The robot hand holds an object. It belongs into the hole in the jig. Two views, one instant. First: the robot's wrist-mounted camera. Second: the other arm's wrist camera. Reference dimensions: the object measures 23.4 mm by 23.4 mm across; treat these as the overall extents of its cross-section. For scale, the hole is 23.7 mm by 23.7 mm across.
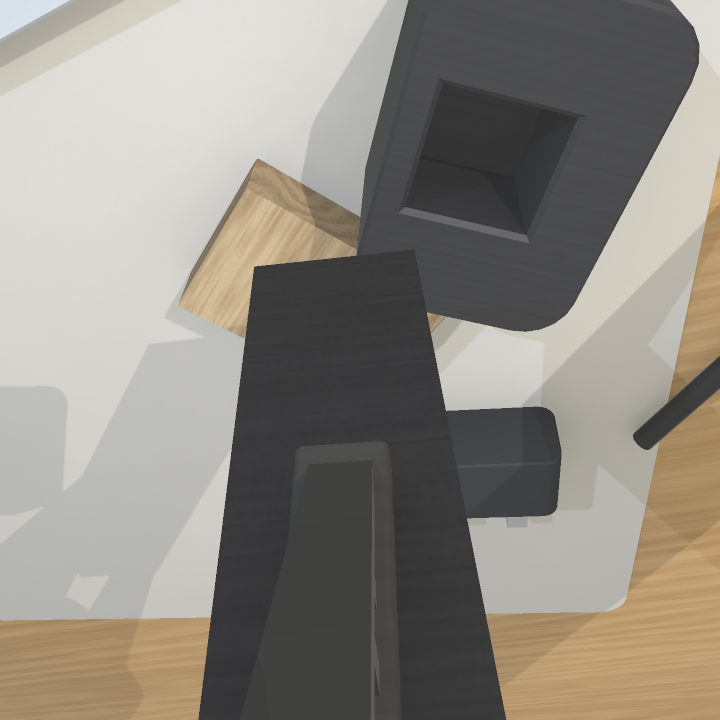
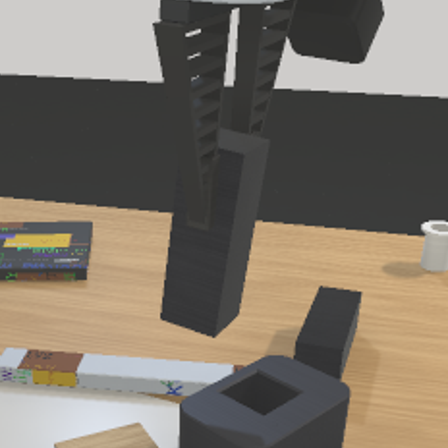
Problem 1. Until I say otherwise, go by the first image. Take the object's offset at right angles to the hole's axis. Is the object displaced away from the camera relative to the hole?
Yes
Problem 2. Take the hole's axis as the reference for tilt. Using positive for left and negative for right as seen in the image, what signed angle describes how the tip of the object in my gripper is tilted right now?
5.7°
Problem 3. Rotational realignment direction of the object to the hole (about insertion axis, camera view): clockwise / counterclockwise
clockwise
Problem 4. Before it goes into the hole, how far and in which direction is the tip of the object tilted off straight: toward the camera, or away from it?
1.9° away from the camera
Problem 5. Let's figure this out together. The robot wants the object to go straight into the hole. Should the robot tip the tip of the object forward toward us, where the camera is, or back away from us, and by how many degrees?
Forward toward us, 1.9 degrees.
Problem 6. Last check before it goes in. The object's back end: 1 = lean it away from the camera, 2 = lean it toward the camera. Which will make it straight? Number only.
1
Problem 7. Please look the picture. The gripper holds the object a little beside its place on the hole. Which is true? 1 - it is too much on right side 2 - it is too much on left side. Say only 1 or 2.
2
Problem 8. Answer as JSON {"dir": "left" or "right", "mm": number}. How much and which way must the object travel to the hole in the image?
{"dir": "right", "mm": 24.1}
